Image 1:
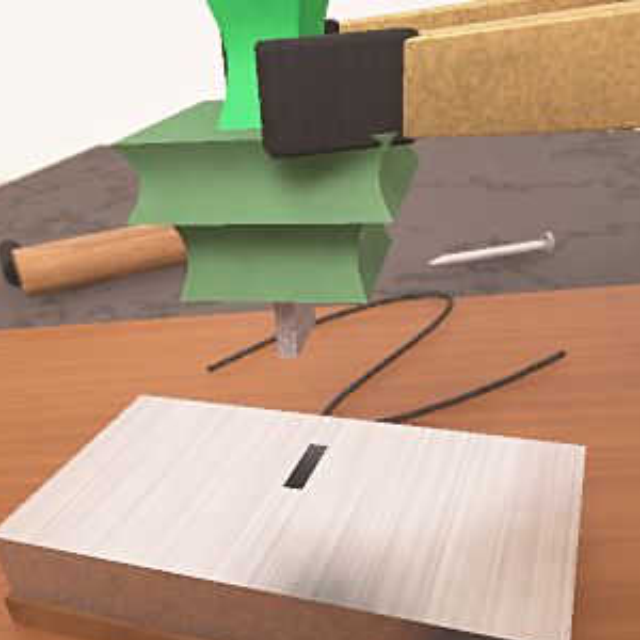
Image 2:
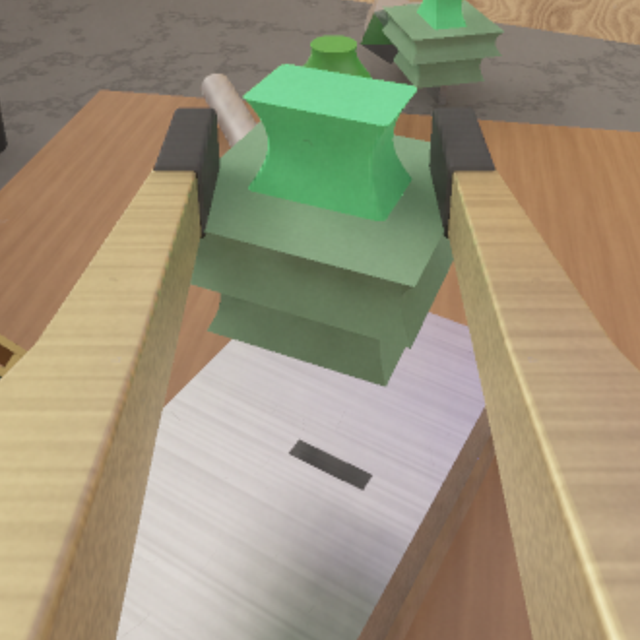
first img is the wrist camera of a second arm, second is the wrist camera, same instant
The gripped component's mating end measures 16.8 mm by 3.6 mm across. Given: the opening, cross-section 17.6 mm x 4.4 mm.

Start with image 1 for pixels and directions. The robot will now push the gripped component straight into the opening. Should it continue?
No. Twist the gripped component 7 deg clockwise, as seen from its upper end. Then push it straight in.

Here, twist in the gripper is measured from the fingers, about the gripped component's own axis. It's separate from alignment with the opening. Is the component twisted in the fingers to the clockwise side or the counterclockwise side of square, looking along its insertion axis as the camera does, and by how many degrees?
the clockwise side, 23 degrees
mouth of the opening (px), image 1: [306, 465]
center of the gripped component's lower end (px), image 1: [298, 339]
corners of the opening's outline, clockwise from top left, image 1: [310, 443], [328, 446], [302, 489], [282, 486]
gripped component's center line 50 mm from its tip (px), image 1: [275, 26]
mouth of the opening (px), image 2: [330, 464]
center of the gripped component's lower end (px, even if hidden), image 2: [330, 357]
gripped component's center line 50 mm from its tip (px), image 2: [331, 120]
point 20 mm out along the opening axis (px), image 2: [330, 391]
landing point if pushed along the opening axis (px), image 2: [329, 464]
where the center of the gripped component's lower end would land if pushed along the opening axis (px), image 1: [307, 465]
